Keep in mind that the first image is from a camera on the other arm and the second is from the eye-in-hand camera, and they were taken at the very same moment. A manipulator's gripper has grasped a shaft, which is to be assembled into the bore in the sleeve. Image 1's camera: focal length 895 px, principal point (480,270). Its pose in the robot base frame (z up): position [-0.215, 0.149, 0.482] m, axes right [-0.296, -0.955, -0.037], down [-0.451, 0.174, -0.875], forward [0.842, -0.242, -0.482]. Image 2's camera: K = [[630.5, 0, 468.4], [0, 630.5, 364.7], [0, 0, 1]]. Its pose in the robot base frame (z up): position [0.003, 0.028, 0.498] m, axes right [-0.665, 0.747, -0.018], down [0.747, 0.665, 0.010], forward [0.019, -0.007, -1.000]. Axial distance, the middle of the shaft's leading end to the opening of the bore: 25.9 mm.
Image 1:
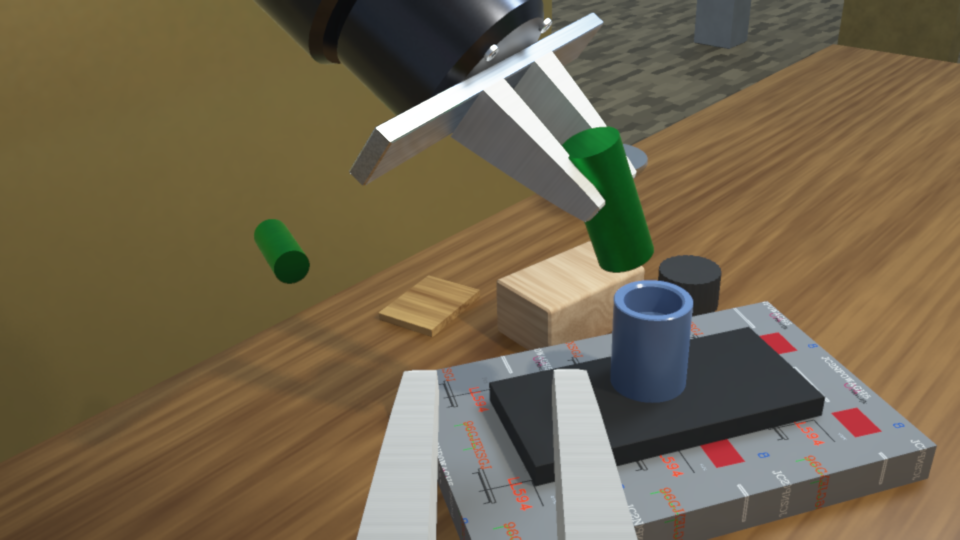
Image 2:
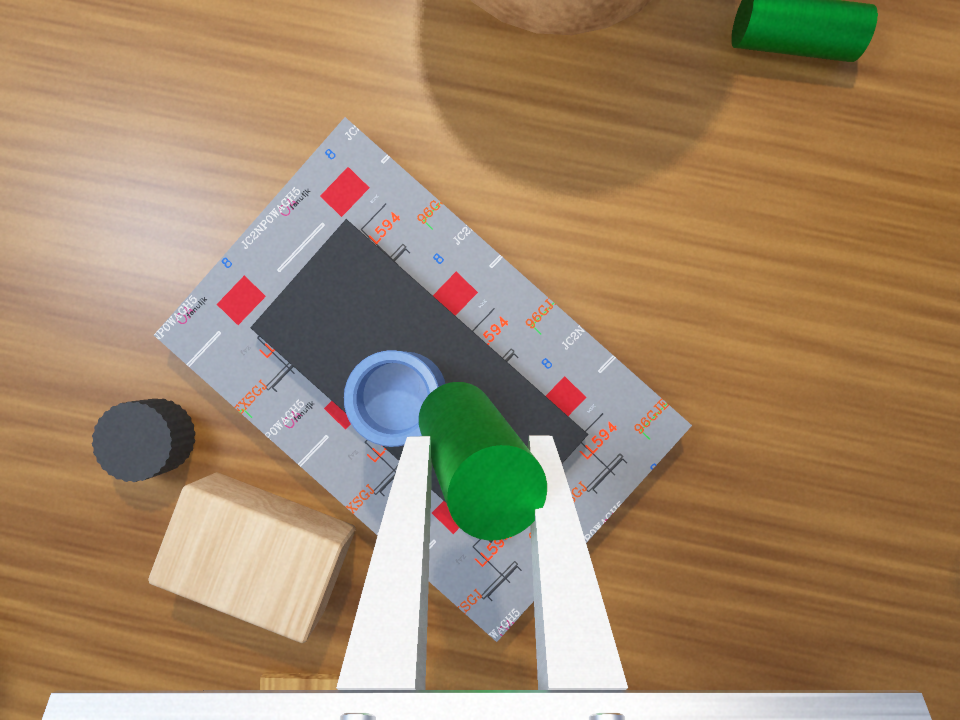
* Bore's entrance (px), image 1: (653,299)
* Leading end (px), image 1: (626,255)
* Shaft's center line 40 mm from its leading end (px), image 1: (591,149)
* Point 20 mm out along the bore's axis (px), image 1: (656,248)
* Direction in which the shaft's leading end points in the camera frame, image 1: [0.34, 0.79, 0.51]
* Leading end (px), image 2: (456,418)
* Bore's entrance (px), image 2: (391,398)
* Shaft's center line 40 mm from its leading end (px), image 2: (494,487)
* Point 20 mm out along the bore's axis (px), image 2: (380,403)
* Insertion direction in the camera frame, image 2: [0.02, -0.01, 1.00]
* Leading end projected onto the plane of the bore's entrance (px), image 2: (459,409)
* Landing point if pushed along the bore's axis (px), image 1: (622,322)
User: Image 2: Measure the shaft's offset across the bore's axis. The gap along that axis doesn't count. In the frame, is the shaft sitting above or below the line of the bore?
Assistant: Below
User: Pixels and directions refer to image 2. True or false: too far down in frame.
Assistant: True
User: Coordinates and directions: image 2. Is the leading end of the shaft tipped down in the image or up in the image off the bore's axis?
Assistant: Up
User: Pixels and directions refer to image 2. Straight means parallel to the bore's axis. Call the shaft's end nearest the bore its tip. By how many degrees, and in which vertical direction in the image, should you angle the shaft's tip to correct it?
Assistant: 13° down
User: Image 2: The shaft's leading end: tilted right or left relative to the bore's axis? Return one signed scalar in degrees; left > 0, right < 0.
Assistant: +12
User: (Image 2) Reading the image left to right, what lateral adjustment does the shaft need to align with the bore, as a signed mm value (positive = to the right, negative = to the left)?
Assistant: -19.4 mm
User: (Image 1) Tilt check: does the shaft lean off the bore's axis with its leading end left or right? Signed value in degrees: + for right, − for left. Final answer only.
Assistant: +17
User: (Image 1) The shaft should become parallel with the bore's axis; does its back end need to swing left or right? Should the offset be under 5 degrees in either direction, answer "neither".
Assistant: Right
